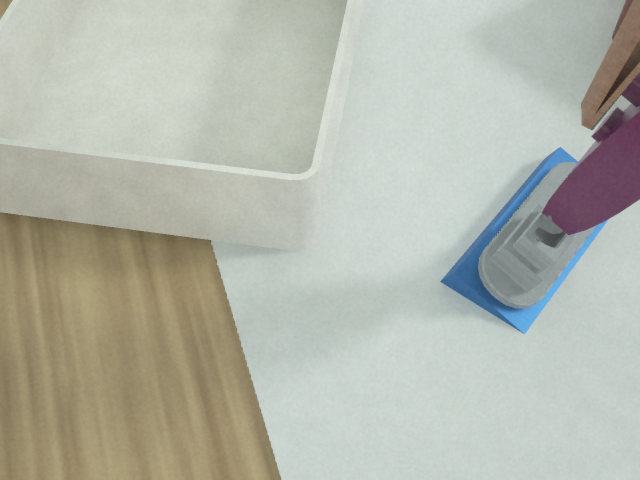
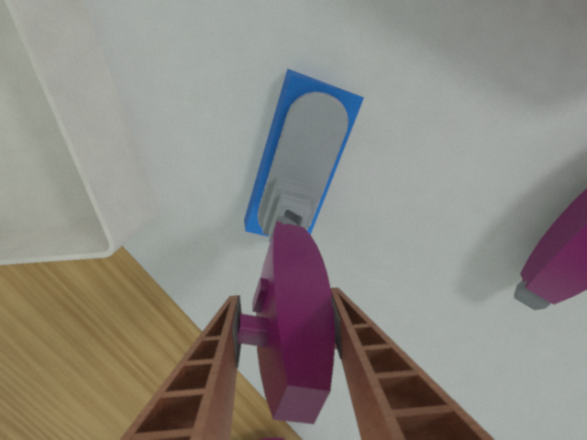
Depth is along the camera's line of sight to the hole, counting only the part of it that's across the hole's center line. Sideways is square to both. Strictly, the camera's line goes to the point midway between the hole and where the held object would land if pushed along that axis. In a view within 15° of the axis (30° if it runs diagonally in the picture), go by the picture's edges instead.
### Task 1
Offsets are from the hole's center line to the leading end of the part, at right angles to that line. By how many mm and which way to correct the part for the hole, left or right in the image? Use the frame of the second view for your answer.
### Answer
2 mm right
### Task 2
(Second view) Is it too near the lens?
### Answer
Yes
